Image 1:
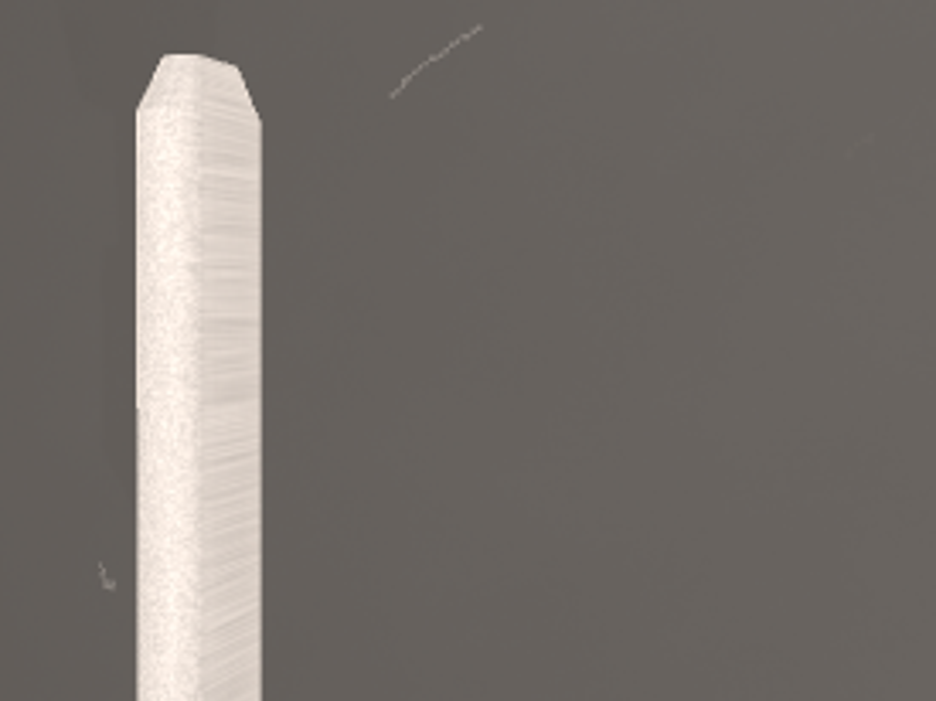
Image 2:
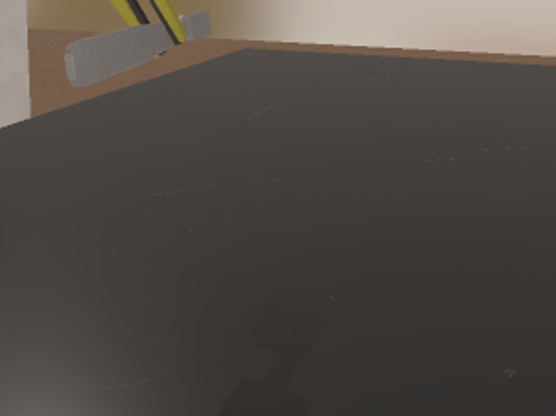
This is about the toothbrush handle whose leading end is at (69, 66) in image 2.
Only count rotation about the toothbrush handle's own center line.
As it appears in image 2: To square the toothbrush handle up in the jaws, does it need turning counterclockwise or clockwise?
counterclockwise
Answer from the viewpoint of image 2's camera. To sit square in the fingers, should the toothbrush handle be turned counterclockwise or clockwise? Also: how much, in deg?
counterclockwise, 24 degrees
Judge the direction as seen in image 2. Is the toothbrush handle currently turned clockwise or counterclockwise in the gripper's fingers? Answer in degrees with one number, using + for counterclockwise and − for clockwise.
-24
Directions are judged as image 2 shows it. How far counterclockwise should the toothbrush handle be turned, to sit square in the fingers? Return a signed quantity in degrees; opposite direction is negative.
24
